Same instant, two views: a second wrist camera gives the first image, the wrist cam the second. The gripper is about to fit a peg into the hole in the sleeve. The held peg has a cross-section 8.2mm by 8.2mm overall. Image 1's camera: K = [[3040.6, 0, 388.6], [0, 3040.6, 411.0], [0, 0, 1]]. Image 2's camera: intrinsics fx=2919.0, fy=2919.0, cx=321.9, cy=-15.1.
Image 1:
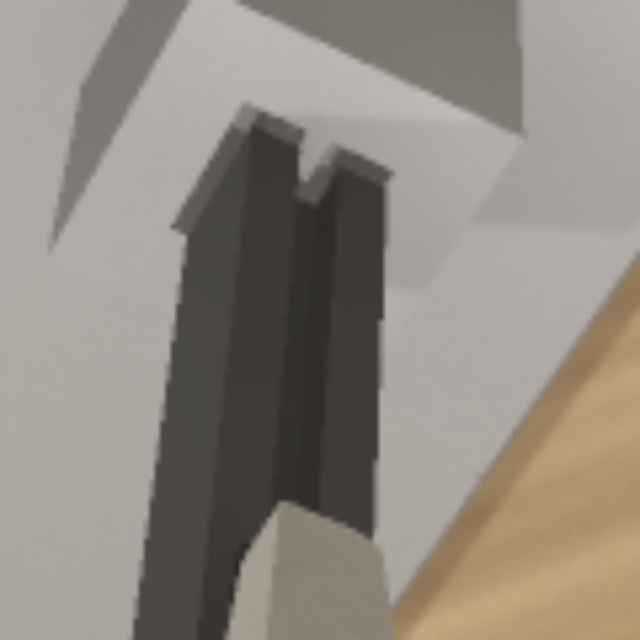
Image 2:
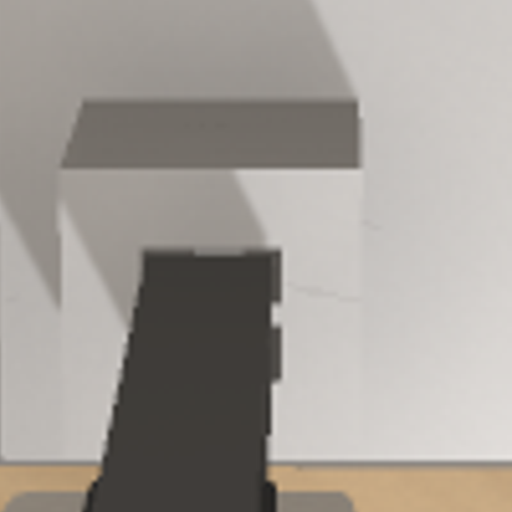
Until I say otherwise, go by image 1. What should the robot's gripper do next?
It's lined up and straight, so slide it straight in.

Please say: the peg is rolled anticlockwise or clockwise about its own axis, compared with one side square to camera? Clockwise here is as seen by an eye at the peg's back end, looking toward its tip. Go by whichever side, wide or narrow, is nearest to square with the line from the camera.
Clockwise

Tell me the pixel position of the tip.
(286, 213)

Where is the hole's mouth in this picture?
(281, 199)

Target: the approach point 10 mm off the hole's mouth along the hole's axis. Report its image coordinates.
(272, 301)

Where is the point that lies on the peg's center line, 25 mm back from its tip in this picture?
(261, 493)

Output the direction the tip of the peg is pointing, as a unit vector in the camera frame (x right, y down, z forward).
[0.02, -0.59, 0.81]

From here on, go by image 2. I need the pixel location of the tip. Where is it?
(209, 316)

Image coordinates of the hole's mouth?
(211, 315)

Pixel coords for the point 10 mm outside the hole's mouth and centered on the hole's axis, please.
(205, 364)

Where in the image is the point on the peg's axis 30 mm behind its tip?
(188, 483)

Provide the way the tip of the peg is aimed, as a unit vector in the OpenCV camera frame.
[0.00, -0.19, 0.98]

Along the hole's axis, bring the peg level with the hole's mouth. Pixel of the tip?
(210, 310)

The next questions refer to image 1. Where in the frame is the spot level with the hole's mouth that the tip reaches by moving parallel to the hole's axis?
(287, 200)
